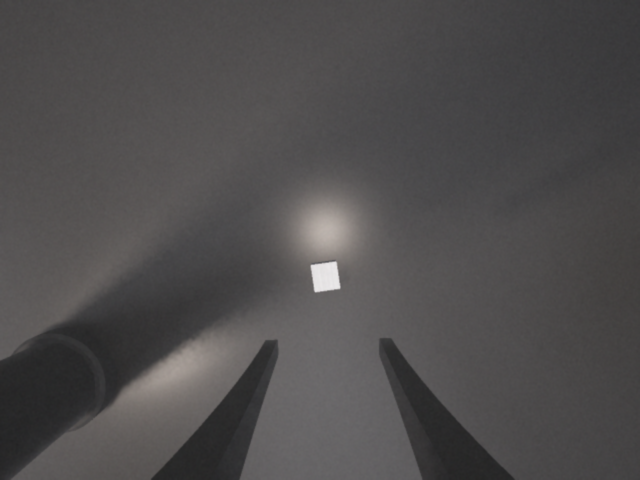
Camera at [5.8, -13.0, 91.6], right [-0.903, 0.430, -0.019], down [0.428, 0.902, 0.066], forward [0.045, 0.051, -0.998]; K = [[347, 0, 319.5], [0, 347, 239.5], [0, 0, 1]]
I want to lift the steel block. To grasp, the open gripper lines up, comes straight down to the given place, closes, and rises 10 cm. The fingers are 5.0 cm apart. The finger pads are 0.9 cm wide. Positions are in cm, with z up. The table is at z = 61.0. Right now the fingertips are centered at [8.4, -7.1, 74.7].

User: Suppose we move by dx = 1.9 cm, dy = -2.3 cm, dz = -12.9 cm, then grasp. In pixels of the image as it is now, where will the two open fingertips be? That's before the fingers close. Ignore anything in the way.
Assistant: [268, 277] and [326, 276]

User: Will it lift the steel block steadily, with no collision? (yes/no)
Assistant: no

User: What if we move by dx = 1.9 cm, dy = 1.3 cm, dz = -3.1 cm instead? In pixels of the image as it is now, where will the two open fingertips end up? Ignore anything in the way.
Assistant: [266, 359] and [350, 358]

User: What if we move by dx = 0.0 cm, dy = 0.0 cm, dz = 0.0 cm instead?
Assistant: [278, 346] and [378, 345]

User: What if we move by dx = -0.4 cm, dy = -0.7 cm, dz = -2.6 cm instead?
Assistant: [284, 316] and [372, 314]

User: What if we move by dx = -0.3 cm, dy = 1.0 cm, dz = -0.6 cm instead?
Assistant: [294, 358] and [391, 357]

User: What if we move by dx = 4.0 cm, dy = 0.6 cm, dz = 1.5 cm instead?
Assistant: [200, 406] and [308, 405]

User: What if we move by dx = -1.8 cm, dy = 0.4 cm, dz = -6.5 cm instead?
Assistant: [318, 305] and [391, 304]

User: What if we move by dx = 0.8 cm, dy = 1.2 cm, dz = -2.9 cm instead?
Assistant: [282, 352] and [367, 350]

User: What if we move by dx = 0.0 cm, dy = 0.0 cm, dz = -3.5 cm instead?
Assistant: [286, 325] and [369, 324]
